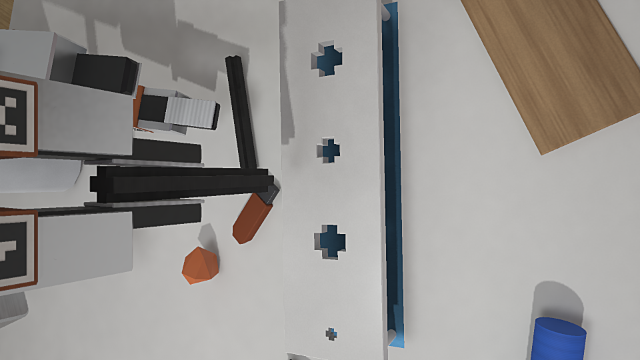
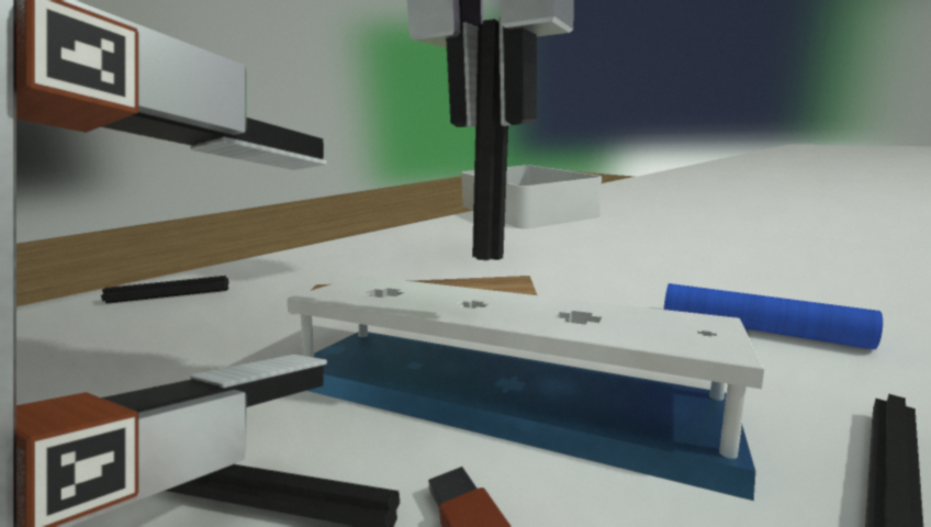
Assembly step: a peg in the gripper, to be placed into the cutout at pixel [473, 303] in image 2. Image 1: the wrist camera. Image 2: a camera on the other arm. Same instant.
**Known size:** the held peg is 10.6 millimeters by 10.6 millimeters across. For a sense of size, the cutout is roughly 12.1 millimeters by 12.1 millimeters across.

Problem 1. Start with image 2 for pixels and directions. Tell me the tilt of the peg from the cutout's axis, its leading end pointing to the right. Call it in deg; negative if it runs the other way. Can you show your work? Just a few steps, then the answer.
Leading end at (487, 258)
50 mm back along its center line: (492, 116)
If it were straight, that would be at (490, 117)
The difference has a component of 1.9 px to the right
At about 2.88 px/mm, that's 1.9 / 2.88 = 0.7 mm
Its rear end leans asin(0.7 / 50) = 1° that way, so its leading end points to the left
Answer: -1
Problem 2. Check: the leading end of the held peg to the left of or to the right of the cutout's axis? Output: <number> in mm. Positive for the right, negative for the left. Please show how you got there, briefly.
Leading end at (487, 258), cutout at (473, 303)
Gap along the axis ≈ 24.5 mm
Pushed straight in, it lands at (486, 321)
Its miss has a component of 13.8 px to the right
Scale that way ≈ 2.47 px/mm
Offset = 13.8 / 2.47 = 5.6 mm
Answer: 5.6
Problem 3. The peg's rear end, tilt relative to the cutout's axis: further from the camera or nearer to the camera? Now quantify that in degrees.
nearer, 1°
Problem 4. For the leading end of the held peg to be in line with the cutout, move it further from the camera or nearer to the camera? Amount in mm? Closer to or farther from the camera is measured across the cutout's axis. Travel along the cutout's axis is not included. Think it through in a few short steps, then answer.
Image 2: leading end at (487, 258), cutout at (473, 303)
Image 1: leading end at (264, 180), cutout at (328, 150)
Let g be the gap along the axis, d the offset away from image 2's camera, and s the offset to the right in image 2
s ≈ 5.6 mm
In image 2 it looks 16.9 mm out along the axis: 0.96 g + 0.27 d = 16.9
In image 1 it looks 26.4 mm out along the axis: 0.43 g - 0.75 d - 0.5 s = 26.4
Solving: g = 24.6 mm, d = -24.8 mm
Answer: further, 24.8 mm
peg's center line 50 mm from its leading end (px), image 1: (181, 182)
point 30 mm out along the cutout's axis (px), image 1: (297, 145)
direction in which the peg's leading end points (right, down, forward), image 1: [0.45, -0.02, 0.89]
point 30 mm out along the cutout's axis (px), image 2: (473, 234)
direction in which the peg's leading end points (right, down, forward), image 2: [-0.02, 0.98, 0.21]
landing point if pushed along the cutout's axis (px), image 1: (291, 180)
